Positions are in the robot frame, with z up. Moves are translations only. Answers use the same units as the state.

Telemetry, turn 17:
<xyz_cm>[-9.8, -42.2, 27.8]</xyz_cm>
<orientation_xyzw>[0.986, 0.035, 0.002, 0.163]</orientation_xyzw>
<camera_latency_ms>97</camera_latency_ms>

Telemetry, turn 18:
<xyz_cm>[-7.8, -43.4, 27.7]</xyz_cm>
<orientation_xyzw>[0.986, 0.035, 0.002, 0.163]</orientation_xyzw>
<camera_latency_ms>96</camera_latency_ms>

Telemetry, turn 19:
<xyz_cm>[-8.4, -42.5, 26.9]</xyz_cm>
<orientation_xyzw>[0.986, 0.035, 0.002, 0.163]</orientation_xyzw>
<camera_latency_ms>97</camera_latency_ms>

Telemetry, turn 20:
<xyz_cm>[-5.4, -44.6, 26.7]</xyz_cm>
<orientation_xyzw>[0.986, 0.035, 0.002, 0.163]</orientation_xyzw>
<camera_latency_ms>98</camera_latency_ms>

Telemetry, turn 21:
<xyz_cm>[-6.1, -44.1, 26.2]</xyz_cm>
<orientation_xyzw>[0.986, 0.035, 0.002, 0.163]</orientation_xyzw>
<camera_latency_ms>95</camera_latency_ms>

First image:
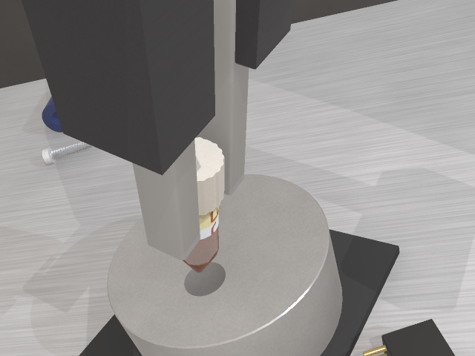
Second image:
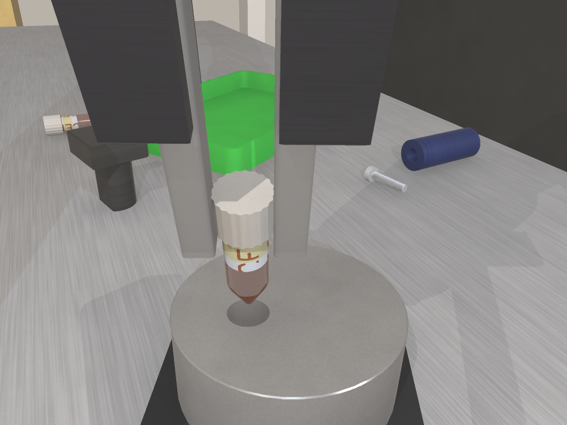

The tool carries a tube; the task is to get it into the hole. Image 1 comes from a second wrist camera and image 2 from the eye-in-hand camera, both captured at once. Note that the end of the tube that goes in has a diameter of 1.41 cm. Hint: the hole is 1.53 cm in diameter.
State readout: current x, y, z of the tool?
[-6.1, -44.1, 26.2]
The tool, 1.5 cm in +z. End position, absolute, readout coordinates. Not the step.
[-6.1, -44.1, 27.7]
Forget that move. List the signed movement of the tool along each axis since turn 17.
[3.7, -1.9, -1.6]
